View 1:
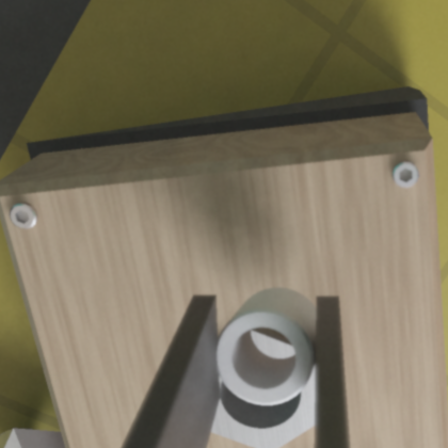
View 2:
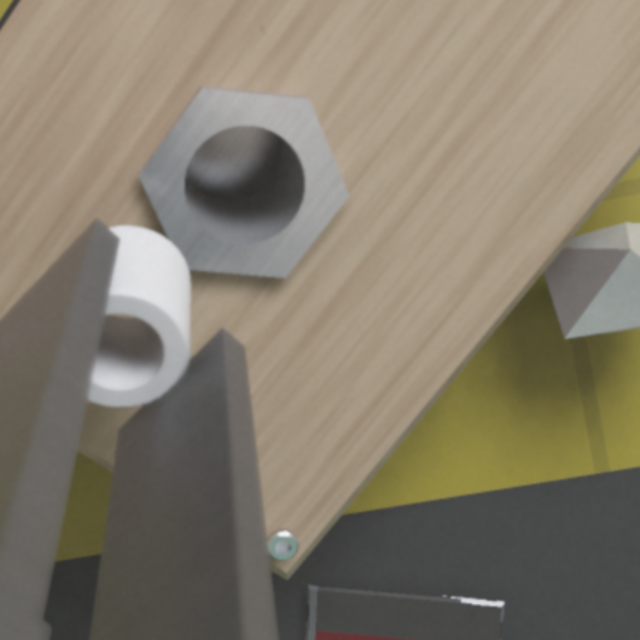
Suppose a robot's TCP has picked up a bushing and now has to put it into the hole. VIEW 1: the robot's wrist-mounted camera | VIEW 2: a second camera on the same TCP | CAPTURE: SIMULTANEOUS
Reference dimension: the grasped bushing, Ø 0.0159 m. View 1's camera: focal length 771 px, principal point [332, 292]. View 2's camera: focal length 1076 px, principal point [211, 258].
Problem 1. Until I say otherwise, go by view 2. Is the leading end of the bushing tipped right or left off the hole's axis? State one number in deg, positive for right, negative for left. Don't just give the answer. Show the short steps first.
Leading end at [127, 282]
10 mm back along its center line: [122, 323]
If it were straight, that would be at [126, 308]
The difference has a component of 3.8 px left
At about 8.5 px/mm, that's 3.8 / 8.5 = 0.4 mm
Its tail end leans asin(0.4 / 10) = 2° that way, so its leading end points right
Final answer: +2
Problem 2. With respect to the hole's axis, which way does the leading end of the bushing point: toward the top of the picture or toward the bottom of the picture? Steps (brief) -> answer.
Leading end at [127, 282]
10 mm back along its center line: [122, 323]
If it were straight, that would be at [126, 308]
The difference has a component of 15.5 px toward the bottom of the picture
At about 8.0 px/mm, that's 15.5 / 8.0 = 1.9 mm
Its tail end leans asin(1.9 / 10) = 11° that way, so its leading end points toward the top of the picture
Final answer: up
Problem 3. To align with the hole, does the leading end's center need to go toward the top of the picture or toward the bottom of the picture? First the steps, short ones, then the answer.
Leading end at [127, 282], hole at [245, 185]
Gap along the axis ≈ 9.2 mm
Pushed straight in, it lands at [128, 262]
Its miss has a component of 74.4 px toward the bottom of the picture
Scale that way ≈ 7.23 px/mm
Offset = 74.4 / 7.23 = 10.3 mm
Final answer: up
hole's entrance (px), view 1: [260, 393]
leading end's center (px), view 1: [279, 330]
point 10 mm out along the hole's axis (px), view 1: [256, 420]
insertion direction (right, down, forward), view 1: [-0.01, -0.38, 0.92]
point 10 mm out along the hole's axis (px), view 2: [252, 203]
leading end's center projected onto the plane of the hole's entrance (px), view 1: [281, 309]
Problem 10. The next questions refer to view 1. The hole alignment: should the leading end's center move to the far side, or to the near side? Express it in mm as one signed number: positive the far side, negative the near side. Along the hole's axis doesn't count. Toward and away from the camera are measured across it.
+18.7
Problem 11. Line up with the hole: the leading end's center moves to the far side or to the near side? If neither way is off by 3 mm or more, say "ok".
far side
